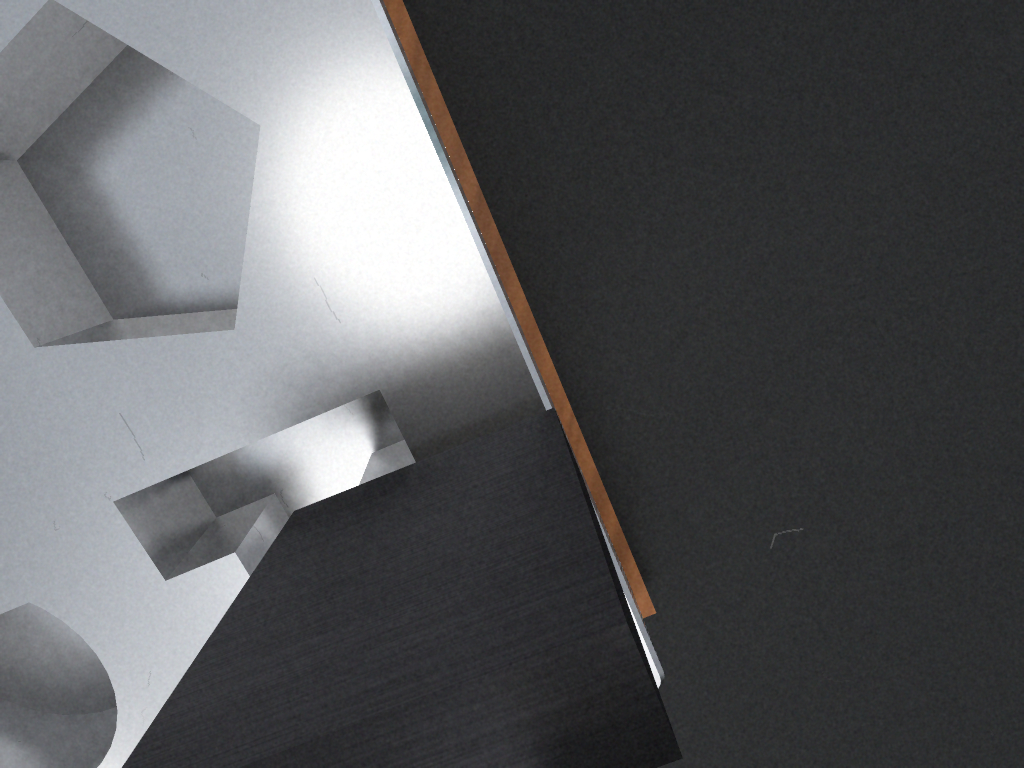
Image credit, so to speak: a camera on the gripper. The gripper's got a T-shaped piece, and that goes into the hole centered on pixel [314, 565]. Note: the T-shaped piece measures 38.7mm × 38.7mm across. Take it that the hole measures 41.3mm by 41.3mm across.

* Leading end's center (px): [477, 576]
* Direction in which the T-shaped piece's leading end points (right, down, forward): [-0.04, -0.24, 0.97]
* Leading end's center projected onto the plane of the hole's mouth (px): [477, 560]
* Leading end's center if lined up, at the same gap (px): [306, 582]
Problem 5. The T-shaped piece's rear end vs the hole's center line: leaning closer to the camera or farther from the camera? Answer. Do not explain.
Closer
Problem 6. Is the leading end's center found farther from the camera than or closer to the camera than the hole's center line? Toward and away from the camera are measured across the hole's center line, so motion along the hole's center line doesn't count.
Closer
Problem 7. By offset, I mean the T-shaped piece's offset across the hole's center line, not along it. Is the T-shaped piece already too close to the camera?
Yes
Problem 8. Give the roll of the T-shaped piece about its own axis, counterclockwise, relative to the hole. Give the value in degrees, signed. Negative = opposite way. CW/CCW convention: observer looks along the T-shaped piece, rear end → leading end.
-1
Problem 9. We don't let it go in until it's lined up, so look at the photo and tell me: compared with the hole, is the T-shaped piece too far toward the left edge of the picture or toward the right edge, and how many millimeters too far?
Toward the right edge, 23.5 mm
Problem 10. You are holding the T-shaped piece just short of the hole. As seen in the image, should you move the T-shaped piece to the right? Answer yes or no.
No
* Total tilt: 2 degrees
